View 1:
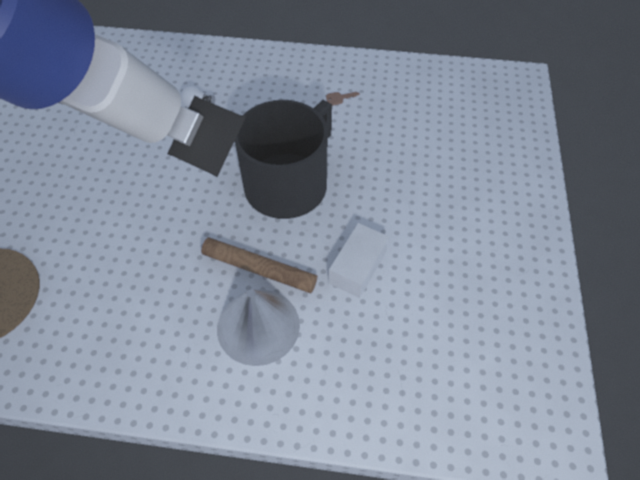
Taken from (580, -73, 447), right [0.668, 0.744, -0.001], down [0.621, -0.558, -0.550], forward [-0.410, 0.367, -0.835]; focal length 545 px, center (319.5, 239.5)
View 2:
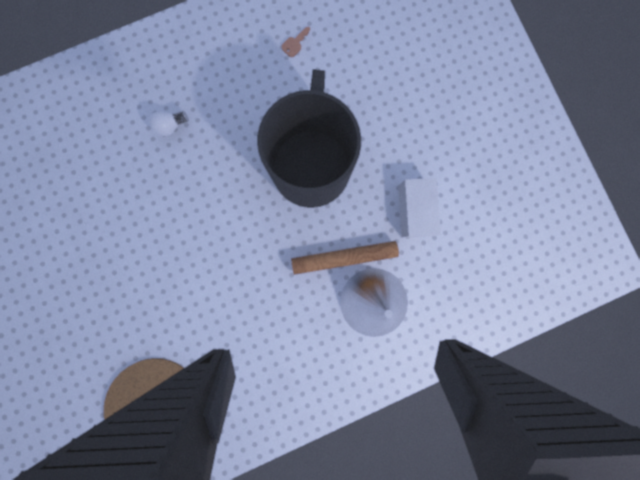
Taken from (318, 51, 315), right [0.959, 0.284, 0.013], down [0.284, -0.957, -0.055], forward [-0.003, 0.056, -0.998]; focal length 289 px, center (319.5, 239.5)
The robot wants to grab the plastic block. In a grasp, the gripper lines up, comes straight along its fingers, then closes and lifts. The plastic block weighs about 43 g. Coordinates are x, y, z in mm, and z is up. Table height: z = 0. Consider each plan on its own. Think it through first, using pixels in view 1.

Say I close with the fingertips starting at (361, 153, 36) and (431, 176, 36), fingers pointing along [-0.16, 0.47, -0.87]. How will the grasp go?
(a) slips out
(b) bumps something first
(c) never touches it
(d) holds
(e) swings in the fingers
Open fingertips: (343, 202) and (415, 233)
Their height above the table: 36 mm
Way in: clear.
Between the pads: nothing. They close 13 mm to the side of it.
Answer: c

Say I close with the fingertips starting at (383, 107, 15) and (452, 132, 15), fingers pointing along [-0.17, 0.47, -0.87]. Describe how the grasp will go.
Open fingertips: (323, 255) and (396, 289)
Their height above the table: 15 mm
Way in: clear.
The fingers overlap it by 16 mm from their tips.
Width at the pads: 32 mm
Once gripped, the pads press on it head-on.
Weight: about 43 g
Center of mass: (359, 260)
The pads can hold that.
Answer: It's held firmly, and lifts cleanly.
